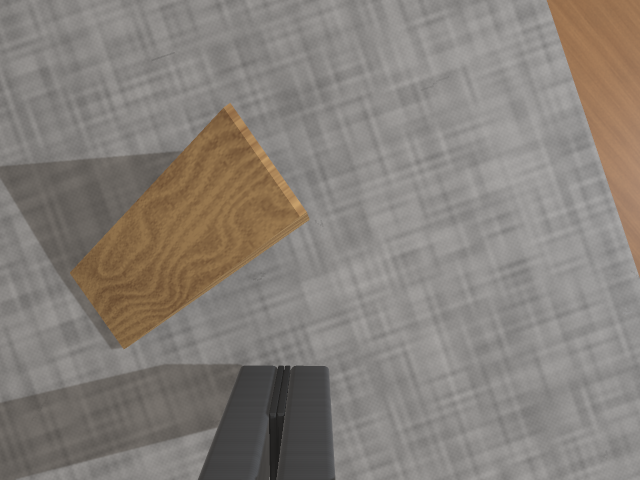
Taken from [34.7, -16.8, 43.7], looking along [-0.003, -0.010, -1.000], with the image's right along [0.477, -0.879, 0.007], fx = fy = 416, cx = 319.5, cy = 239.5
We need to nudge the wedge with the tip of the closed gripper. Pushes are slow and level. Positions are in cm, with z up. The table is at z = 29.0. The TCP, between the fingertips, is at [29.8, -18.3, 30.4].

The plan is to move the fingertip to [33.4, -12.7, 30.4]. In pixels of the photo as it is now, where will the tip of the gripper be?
[186, 209]

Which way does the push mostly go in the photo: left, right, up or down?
up

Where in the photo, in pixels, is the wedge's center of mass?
[207, 226]

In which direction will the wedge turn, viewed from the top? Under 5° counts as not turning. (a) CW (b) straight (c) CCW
a
